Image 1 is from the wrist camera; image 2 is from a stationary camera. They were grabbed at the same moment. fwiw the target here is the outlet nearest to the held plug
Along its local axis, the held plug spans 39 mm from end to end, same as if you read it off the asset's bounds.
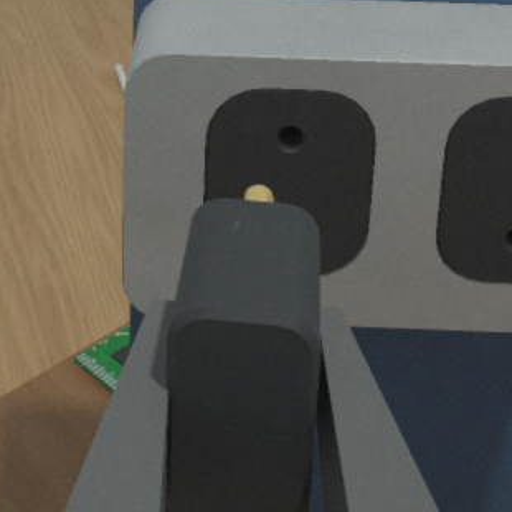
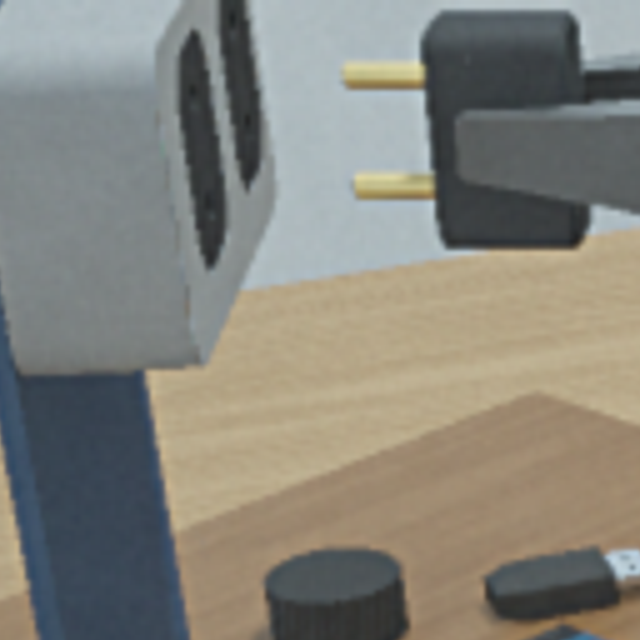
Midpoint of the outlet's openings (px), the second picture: (203, 151)
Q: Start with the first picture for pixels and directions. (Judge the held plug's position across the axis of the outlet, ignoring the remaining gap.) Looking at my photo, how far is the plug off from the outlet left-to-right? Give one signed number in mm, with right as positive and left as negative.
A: -6 mm
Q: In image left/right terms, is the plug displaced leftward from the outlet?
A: Yes
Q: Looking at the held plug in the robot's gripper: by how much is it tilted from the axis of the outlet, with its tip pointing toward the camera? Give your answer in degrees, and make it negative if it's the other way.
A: 0.6
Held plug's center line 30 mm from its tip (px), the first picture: (243, 391)
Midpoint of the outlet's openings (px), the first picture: (288, 185)
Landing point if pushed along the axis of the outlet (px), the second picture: (192, 139)
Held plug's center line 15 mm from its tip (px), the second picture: (436, 131)
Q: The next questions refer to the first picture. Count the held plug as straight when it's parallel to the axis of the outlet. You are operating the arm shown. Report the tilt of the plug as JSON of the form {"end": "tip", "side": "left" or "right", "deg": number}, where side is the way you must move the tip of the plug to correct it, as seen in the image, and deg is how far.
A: {"end": "tip", "side": "left", "deg": 5.3}
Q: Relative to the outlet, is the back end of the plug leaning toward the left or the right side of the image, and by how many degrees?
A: Toward the left side, 5.3 degrees
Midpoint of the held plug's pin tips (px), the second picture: (349, 131)
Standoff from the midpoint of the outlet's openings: 27 mm
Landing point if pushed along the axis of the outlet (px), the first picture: (250, 162)
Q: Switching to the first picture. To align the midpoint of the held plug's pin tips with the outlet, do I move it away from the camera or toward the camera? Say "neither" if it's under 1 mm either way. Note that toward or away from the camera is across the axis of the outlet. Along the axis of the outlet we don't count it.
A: Away
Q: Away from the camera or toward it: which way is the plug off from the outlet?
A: toward
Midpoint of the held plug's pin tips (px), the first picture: (256, 249)
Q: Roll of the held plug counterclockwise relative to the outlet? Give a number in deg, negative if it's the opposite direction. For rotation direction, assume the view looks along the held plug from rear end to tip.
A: 0.0
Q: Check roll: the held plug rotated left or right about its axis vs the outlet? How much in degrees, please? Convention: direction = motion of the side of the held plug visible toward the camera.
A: 0.0°
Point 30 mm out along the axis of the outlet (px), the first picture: (301, 287)
